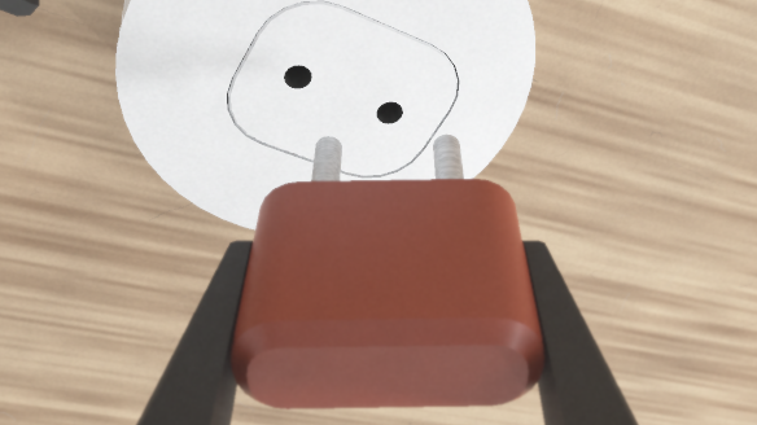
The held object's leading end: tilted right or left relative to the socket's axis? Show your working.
Leading end at (387, 145)
50 mm back along its center line: (387, 371)
If it were straight, that would be at (448, 391)
The difference has a component of 54.6 px left
At about 8.46 px/mm, that's 54.6 / 8.46 = 6.5 mm
Its tail end leans asin(6.5 / 50) = 7° that way, so its leading end points right
Answer: right

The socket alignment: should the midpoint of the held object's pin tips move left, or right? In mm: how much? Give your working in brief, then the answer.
Leading end at (387, 145), socket at (344, 95)
Gap along the axis ≈ 21.3 mm
Pushed straight in, it lands at (370, 75)
Its miss has a component of 29.5 px right
Scale that way ≈ 5.53 px/mm
Offset = 29.5 / 5.53 = 5.3 mm
Answer: 5.3 mm left

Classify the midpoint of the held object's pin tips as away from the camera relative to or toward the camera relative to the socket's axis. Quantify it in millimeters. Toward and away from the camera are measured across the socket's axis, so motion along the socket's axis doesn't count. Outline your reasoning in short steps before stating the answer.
Leading end at (387, 145), socket at (344, 95)
Gap along the axis ≈ 21.3 mm
Pushed straight in, it lands at (370, 75)
Its miss has a component of 14.1 px toward the camera
Scale that way ≈ 4.61 px/mm
Offset = 14.1 / 4.61 = 3.1 mm
Answer: 3.1 mm toward

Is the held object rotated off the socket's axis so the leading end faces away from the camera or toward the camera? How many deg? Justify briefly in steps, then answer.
Leading end at (387, 145)
50 mm back along its center line: (387, 371)
If it were straight, that would be at (448, 391)
The difference has a component of 28.9 px toward the camera
At about 5.49 px/mm, that's 28.9 / 5.49 = 5.3 mm
Its tail end leans asin(5.3 / 50) = 6° that way, so its leading end points away from the camera
Answer: 6° away

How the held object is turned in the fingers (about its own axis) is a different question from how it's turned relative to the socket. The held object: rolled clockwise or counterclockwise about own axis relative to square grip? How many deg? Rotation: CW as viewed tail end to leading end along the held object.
1° counterclockwise

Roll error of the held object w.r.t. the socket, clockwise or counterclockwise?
counterclockwise

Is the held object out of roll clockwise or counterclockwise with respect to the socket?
counterclockwise
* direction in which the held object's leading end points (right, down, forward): [0.00, -0.50, 0.87]
